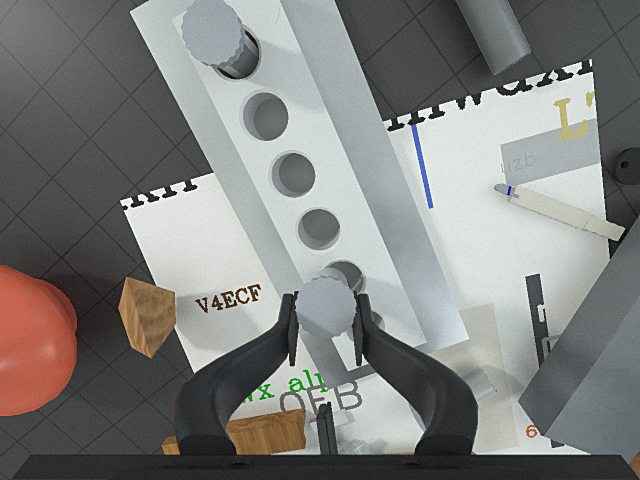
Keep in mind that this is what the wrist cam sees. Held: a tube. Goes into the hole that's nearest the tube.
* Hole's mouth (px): [342, 281]
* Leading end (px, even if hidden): [329, 285]
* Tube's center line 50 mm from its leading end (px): [325, 308]
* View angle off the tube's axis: 10 degrees
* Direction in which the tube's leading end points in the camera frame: [0.04, -0.03, 1.00]
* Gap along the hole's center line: 4.5 mm
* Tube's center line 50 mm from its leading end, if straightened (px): [325, 337]
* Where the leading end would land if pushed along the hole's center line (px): [330, 281]

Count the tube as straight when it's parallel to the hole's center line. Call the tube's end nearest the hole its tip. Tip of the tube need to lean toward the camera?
Yes

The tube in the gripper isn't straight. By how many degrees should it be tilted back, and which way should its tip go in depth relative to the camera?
13°, tip toward the camera
